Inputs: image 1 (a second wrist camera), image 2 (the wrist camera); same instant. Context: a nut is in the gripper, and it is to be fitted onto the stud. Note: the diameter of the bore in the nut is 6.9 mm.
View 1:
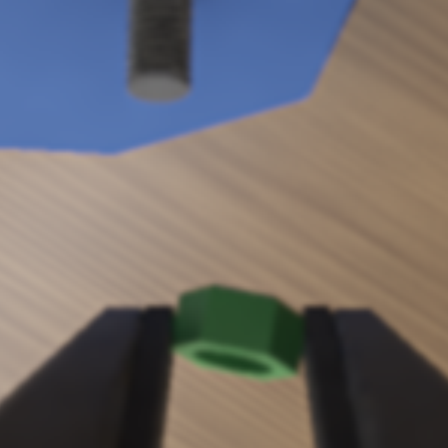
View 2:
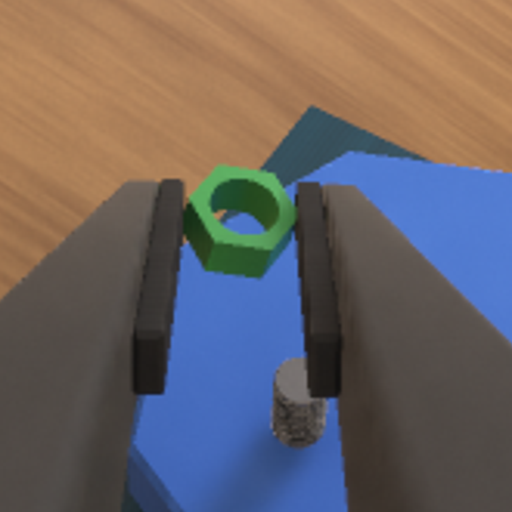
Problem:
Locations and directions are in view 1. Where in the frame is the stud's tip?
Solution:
[158, 90]

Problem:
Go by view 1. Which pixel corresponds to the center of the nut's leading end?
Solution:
[244, 303]

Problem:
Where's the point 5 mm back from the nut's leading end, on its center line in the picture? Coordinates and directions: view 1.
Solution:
[232, 361]

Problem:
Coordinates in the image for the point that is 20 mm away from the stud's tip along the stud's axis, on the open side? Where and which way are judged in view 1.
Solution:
[153, 314]

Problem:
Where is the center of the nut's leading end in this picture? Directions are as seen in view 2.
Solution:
[234, 237]

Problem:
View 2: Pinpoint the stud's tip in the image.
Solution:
[301, 379]

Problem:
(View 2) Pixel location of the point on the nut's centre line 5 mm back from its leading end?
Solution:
[244, 207]

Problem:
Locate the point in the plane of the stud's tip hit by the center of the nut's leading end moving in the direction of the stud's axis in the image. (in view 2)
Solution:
[232, 334]

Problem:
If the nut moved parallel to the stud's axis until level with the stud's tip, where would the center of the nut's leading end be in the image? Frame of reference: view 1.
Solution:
[242, 115]

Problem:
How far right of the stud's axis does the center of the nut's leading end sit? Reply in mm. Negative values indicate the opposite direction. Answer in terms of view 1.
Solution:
7.5

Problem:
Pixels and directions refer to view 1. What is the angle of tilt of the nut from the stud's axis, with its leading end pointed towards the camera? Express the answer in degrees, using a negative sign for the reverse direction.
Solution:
1.3

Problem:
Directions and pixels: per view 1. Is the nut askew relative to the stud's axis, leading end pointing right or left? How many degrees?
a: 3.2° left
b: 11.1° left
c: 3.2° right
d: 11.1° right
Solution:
d

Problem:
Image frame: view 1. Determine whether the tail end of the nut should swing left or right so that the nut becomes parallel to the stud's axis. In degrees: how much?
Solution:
Right, 11.1°

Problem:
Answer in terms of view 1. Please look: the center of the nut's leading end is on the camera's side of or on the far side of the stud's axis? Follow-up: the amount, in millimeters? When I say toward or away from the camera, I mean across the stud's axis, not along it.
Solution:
Far side, 5.3 mm

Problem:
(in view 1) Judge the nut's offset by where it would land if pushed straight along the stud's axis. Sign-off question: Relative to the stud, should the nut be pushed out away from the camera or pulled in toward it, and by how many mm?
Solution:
In toward the camera, 5.3 mm

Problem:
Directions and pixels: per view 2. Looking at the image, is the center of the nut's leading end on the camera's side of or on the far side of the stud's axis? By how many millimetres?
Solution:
Far side, 5.3 mm

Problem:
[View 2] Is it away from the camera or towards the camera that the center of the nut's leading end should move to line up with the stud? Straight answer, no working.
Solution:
Towards
